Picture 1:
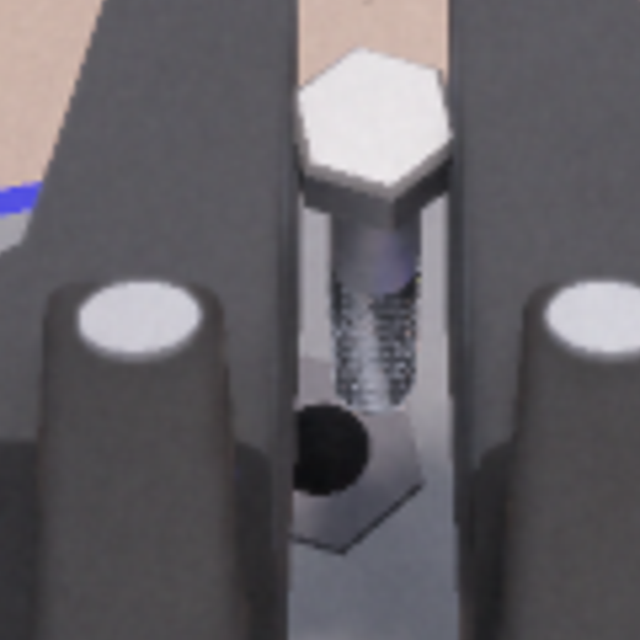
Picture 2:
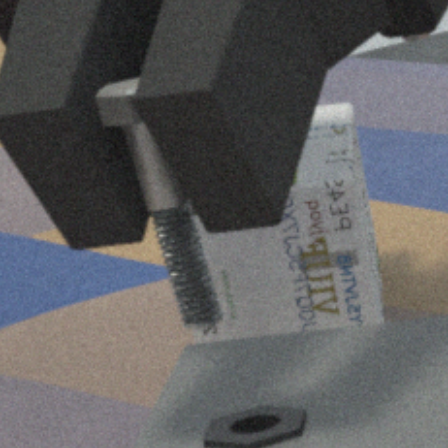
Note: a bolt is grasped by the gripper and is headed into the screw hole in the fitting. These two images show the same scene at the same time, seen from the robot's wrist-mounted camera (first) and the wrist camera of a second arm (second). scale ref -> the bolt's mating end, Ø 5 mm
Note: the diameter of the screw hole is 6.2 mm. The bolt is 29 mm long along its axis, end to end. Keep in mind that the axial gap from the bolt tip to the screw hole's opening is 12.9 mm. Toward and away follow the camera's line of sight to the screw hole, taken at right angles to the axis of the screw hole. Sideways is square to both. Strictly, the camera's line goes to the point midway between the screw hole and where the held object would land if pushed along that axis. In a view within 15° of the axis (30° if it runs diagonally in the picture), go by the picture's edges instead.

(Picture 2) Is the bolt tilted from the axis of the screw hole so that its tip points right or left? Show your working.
Tip at x=204, y=322
20 mm back along its center line: x=155, y=160
If it were straight, that would be at x=167, y=159
The difference has a component of 11.4 px left
At about 9.11 px/mm, that's 11.4 / 9.11 = 1.3 mm
Its upper end leans asin(1.3 / 20) = 4° that way, so its tip points right
=> Right

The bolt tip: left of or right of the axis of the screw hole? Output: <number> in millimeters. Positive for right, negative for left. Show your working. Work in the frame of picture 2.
Tip at x=204, y=322, screw hole at x=254, y=423
Gap along the axis ≈ 12.9 mm
Pushed straight in, it lands at x=226, y=420
Its miss has a component of 27.4 px left
Scale that way ≈ 8.53 px/mm
Offset = 27.4 / 8.53 = 3.2 mm
=> -3.2

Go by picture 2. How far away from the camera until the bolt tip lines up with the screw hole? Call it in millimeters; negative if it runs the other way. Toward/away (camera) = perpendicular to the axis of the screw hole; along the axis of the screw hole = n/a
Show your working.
Picture 2: tip at x=204, y=322, screw hole at x=254, y=423
Picture 1: tip at x=374, y=379, screw hole at x=321, y=449
Let g be the gap along the axis, d the offset away from picture 2's camera, and s the offset to the right in picture 2
s ≈ -3.2 mm
In picture 2 it looks 13.1 mm out along the axis: 0.94 g + 0.34 d = 13.1
In picture 1 it looks 3.3 mm out along the axis: 0.42 g - 0.89 d - 0.19 s = 3.3
Solving: g = 12.8 mm, d = 3.0 mm
=> -3.0
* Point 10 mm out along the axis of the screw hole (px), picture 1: x=307, y=378
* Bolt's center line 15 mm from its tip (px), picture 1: x=374, y=253
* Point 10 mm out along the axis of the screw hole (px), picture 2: x=238, y=347
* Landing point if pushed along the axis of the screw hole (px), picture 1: x=388, y=470

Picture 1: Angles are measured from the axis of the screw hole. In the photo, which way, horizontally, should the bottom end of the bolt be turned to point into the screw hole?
Right

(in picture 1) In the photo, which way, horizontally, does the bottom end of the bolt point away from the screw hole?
Left
